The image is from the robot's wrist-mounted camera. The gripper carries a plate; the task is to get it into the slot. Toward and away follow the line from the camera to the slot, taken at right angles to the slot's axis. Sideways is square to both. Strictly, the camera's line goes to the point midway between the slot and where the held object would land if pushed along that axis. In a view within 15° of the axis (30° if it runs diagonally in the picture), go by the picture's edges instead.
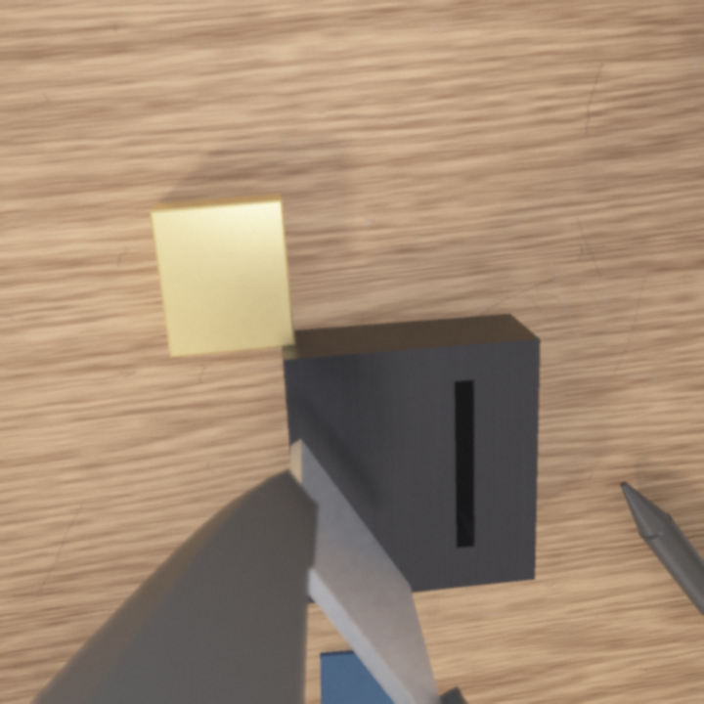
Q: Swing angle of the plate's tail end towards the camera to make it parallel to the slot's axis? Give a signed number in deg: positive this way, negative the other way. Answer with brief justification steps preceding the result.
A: If it were straight, the plate would be seen about 29° from end-on
It's seen about 25° from end-on
Its tail end leans 29 - 25 = 4° nearer to the camera, so its leading end points further from the camera
So: -4

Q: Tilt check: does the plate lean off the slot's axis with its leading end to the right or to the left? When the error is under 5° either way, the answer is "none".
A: none

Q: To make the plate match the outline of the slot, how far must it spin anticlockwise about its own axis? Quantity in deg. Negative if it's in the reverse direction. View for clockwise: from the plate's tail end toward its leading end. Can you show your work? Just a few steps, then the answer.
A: Across its leading end, its midline runs from (346, 520) to (356, 513)
Matched to the slot, that would run from (345, 517) to (357, 516)
So it's rolled about 31° anticlockwise
So: -31
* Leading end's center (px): (351, 516)
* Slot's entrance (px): (465, 466)
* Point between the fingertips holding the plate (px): (375, 606)
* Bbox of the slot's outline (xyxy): [454, 380, 474, 548]
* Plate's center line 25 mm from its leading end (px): (359, 565)
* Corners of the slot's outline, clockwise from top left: (454, 381), (474, 380), (474, 546), (456, 548)
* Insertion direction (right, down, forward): [-0.11, -0.29, 0.95]
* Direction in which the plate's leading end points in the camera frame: [-0.06, -0.22, 0.97]
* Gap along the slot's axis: 19.2 mm
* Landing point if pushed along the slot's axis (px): (343, 481)
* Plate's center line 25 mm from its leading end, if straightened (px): (364, 573)
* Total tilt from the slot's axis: 5°
